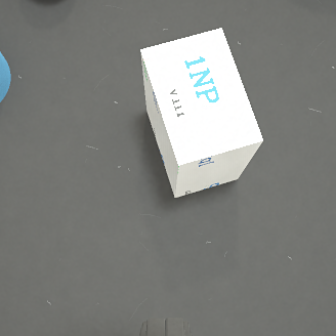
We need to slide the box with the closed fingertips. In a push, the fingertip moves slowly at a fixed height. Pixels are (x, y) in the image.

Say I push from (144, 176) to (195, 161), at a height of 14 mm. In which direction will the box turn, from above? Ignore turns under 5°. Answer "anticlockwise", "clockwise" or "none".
anticlockwise

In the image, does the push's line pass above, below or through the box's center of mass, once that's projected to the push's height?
Below it

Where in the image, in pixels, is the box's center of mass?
(195, 123)

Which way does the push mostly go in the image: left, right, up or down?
right
